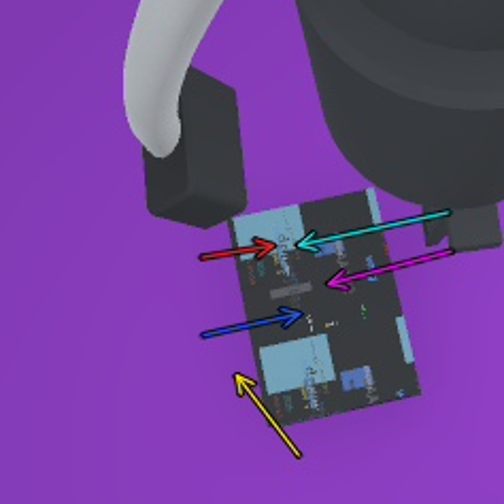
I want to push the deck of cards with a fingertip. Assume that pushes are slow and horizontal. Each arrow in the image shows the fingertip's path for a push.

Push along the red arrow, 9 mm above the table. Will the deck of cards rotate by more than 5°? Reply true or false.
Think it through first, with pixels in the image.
The push goes from (201, 257) to (273, 245).
In the image, it goes mostly right.
The center of mass is at (324, 308).
The push's line passes above the center of mass.
Pushing right, above the center of mass, turns it clockwise.
Answer: true
